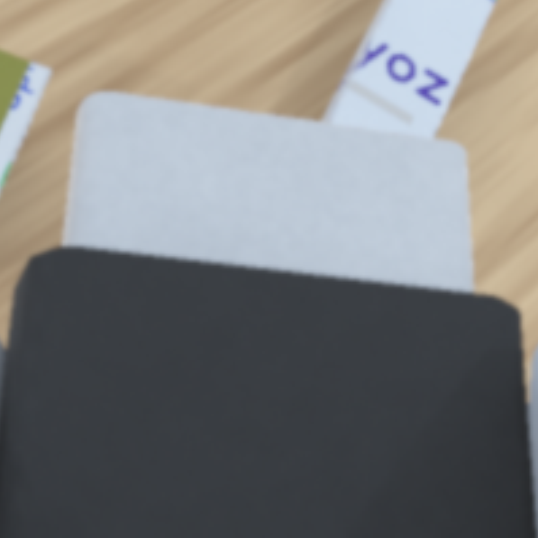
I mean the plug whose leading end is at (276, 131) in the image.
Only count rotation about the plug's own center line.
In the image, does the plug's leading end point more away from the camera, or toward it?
Away

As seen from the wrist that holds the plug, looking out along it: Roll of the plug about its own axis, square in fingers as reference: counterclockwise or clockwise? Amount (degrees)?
Clockwise, 16°
